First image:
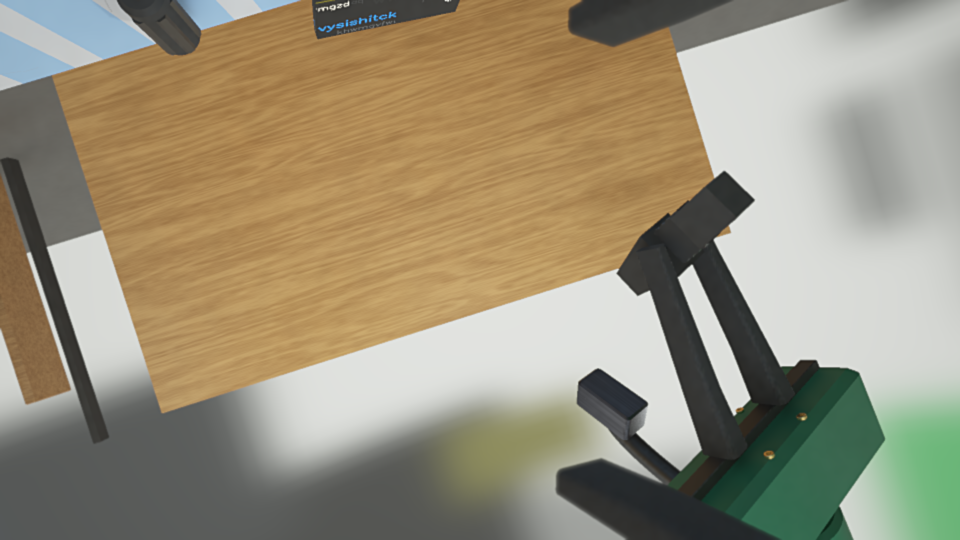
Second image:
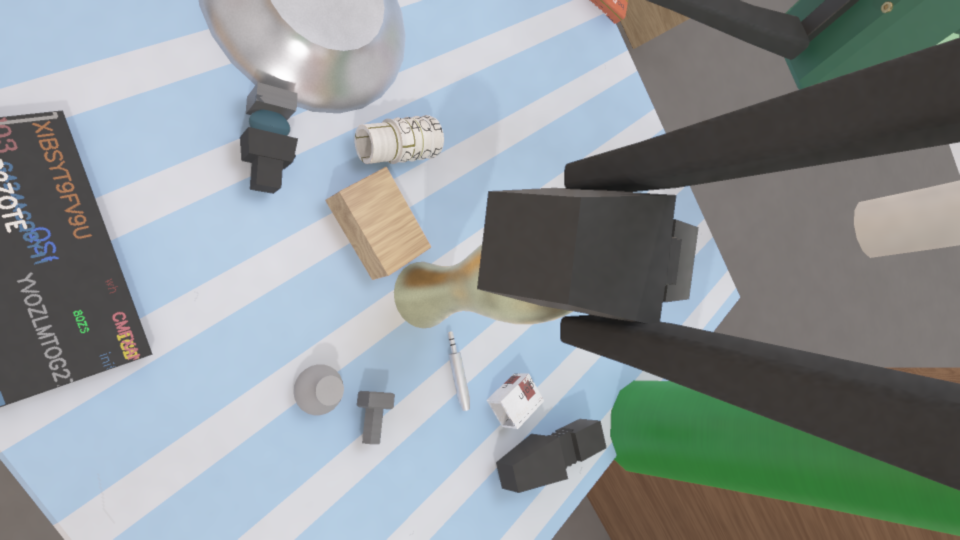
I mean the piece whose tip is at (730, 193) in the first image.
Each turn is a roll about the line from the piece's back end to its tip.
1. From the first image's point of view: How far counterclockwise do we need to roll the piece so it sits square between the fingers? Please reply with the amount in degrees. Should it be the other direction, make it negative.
-5
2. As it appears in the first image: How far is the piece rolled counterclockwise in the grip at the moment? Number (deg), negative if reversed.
5
